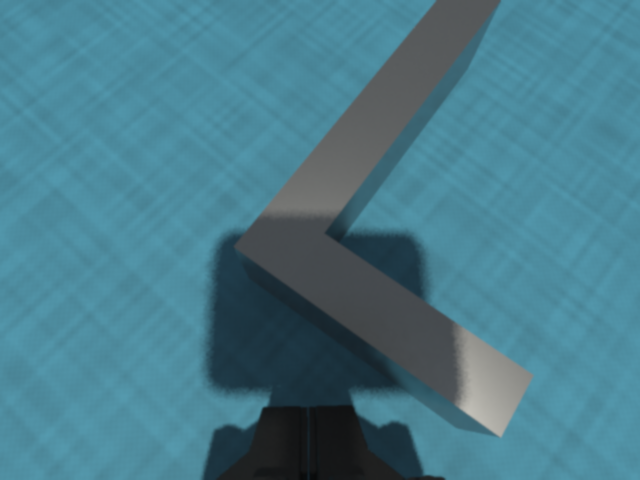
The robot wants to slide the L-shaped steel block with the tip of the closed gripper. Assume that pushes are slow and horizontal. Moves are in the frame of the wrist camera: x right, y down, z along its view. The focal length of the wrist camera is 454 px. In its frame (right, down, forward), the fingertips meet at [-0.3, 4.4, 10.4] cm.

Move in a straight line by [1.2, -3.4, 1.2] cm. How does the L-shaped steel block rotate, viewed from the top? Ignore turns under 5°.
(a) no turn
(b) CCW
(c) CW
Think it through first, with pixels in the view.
The push goes from [308, 430] to [354, 278].
In the view, it goes mostly up.
The center of mass is at [380, 201]. Projected to the push's height, it's at [382, 195].
The push's line passes through the center of mass.
Pushing up, through the center of mass, slides it with almost no turn.
Answer: a
